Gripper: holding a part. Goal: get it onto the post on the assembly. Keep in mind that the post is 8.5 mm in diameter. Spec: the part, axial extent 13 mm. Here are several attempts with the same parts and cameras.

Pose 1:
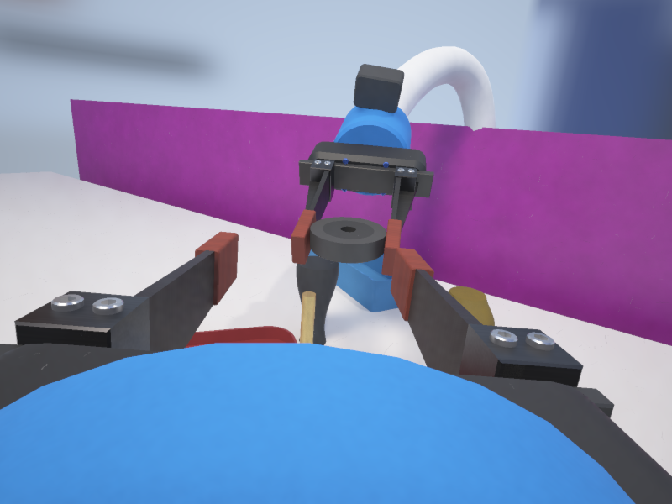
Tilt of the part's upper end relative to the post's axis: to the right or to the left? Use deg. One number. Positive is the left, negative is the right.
1
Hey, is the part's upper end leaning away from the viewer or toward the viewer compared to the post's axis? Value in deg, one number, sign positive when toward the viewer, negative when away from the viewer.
6
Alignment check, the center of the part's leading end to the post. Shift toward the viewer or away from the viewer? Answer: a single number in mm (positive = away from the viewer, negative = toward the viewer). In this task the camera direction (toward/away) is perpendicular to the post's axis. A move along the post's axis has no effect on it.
-24
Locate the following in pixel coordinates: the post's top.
[309, 294]
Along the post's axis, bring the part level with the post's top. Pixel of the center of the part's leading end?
[343, 282]

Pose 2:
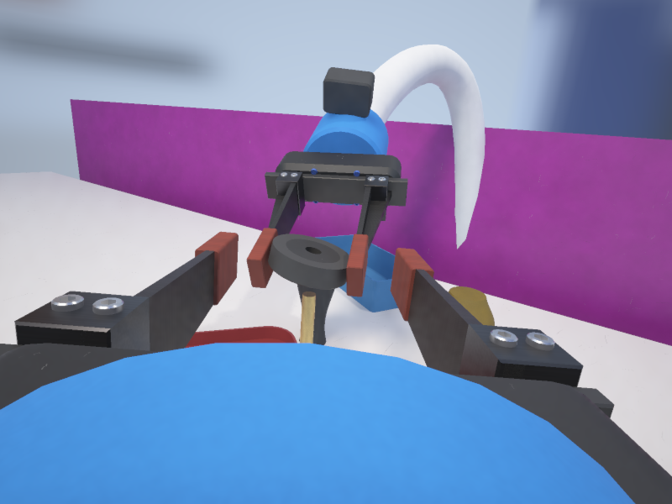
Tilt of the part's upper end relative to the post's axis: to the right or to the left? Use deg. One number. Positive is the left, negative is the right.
-12
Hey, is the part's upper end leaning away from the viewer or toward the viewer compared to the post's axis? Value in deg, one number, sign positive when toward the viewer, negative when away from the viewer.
3
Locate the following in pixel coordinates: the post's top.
[309, 294]
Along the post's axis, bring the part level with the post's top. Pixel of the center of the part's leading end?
[306, 294]
